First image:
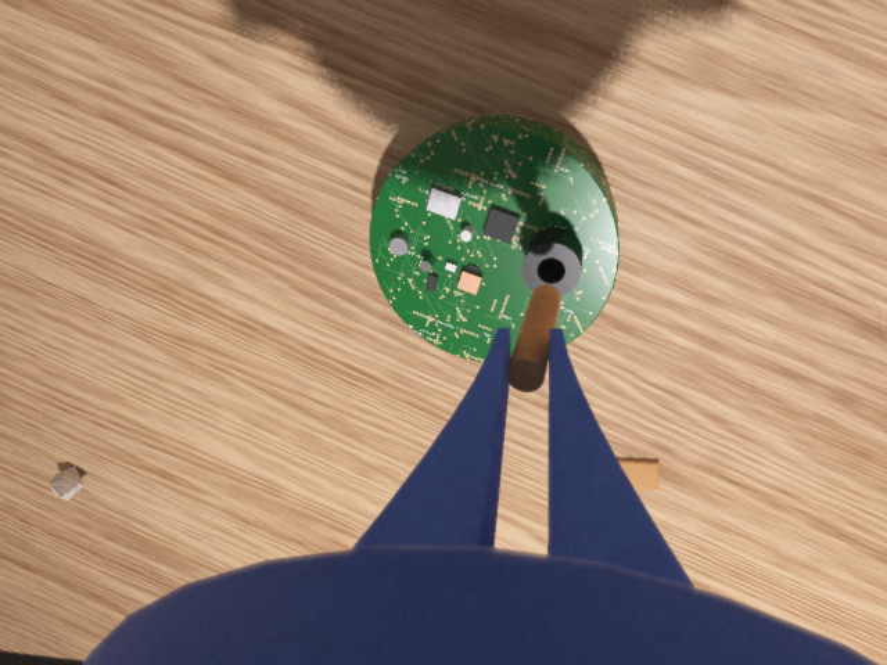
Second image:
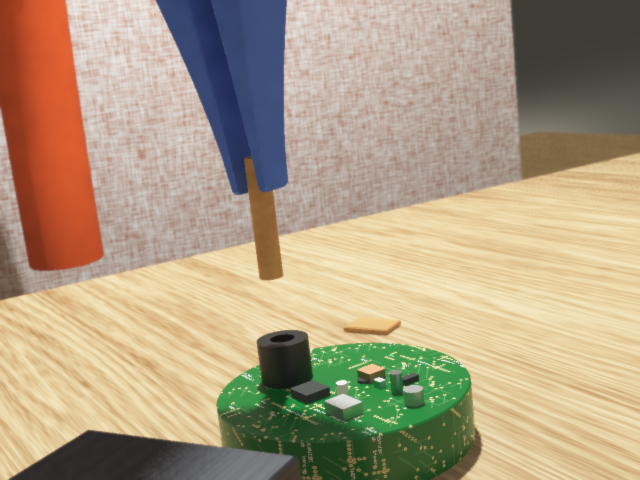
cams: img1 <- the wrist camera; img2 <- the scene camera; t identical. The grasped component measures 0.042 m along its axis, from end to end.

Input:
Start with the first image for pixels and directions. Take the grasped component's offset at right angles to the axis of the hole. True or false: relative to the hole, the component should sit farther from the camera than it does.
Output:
True
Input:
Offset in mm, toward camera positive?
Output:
1 mm
